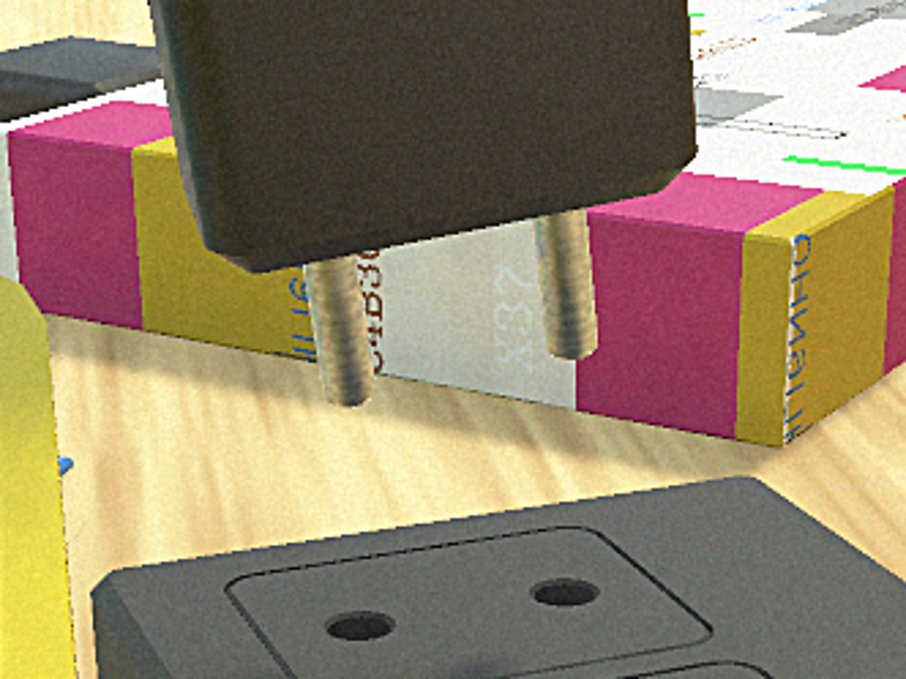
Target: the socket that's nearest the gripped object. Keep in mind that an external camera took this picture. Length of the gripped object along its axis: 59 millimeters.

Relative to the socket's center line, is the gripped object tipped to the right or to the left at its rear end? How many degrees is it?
left, 6 degrees

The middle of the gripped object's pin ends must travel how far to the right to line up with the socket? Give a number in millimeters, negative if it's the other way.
-0.1

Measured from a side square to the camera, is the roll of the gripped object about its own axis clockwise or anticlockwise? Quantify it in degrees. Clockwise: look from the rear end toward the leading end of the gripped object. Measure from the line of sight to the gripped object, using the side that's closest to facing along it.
anticlockwise, 10 degrees

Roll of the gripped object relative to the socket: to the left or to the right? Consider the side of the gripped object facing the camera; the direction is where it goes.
left

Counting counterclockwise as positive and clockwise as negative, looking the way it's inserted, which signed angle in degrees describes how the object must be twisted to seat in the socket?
9°

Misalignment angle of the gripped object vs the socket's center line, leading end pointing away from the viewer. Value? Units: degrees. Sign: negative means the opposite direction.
9

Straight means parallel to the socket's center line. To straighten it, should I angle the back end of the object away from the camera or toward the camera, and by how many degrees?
Away from the camera, 9 degrees

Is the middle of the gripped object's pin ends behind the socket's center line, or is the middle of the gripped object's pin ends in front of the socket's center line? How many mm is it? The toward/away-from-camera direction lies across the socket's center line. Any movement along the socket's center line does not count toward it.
0.0 mm
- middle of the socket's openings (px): (463, 608)
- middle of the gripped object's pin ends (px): (462, 374)
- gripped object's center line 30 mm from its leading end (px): (417, 23)
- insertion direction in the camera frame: [0.01, 0.91, 0.42]
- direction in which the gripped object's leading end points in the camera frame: [0.11, 0.82, 0.56]
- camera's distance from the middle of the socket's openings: 20.8 cm
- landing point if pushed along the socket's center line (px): (465, 608)
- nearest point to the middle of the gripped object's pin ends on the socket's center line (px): (460, 374)
